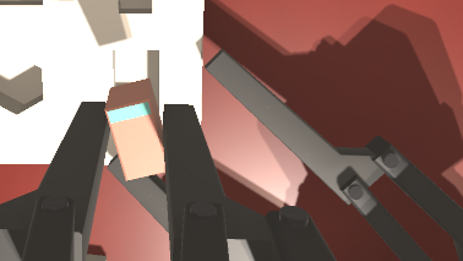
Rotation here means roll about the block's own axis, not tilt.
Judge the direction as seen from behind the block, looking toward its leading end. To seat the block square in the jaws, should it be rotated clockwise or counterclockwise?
clockwise

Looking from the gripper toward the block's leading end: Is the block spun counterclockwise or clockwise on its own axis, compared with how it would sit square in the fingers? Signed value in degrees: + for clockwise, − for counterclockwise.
-16

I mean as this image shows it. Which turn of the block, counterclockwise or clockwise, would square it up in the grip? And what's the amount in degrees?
clockwise, 16°

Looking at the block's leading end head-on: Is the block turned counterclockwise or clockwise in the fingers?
clockwise
